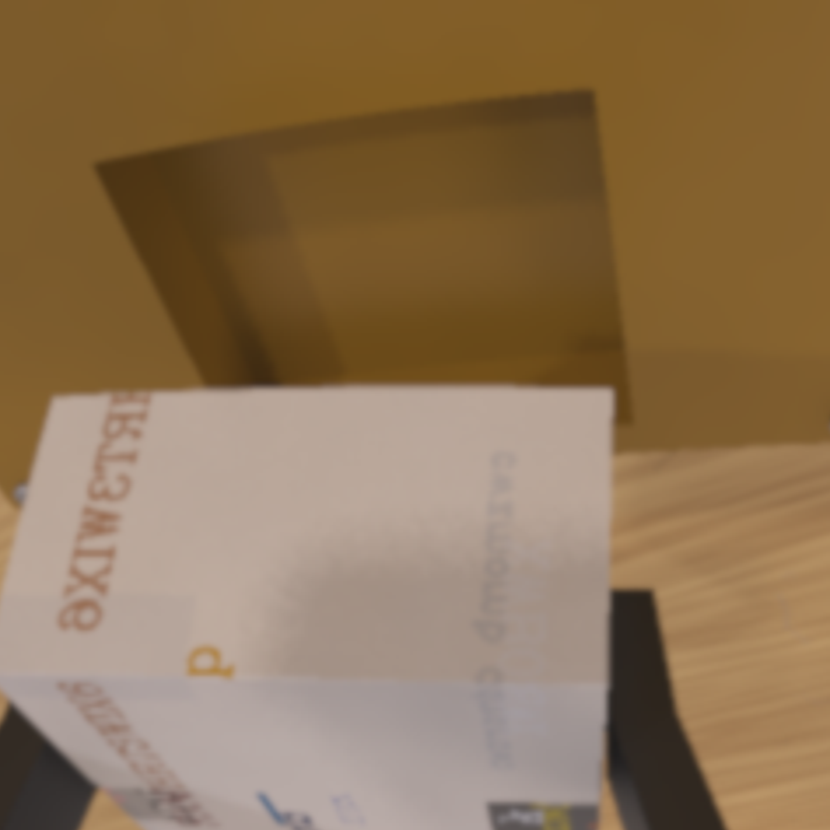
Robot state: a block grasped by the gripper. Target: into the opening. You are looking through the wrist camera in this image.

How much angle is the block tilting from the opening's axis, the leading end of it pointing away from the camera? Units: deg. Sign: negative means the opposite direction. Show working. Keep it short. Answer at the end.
If it were straight, the block would be seen about 56° from end-on
It's seen about 60° from end-on
Its tail end leans 60 - 56 = 4° farther from the camera, so its leading end points closer to the camera
So: -4
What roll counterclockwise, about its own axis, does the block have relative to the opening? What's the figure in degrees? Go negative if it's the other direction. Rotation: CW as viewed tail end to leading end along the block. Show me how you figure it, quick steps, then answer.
Across its leading end, its midline runs from [135, 534] to [607, 538]
Matched to the opening, that would run from [143, 546] to [606, 524]
So it's rolled about 6° clockwise
So: -6
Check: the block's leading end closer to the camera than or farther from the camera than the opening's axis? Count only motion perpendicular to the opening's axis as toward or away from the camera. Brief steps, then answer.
Leading end at [362, 534], opening at [386, 299]
Gap along the axis ≈ 30.8 mm
Pushed straight in, it lands at [383, 345]
Its miss has a component of 46.1 px farther from the camera
Scale that way ≈ 5.28 px/mm
Offset = 46.1 / 5.28 = 8.7 mm
So: farther
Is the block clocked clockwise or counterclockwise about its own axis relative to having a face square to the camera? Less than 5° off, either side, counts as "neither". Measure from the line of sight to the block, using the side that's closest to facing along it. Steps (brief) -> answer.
Across its leading end, its midline runs from [135, 534] to [607, 538]
Square to the camera, that would run from [124, 508] to [600, 563]
So it's rolled about 12° counterclockwise
So: counterclockwise
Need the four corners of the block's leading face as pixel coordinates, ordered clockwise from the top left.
[53, 396], [612, 388], [602, 644], [197, 636]
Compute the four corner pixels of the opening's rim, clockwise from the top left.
[91, 163], [594, 88], [634, 424], [242, 459]
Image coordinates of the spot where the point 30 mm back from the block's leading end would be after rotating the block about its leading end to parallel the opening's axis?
[341, 765]
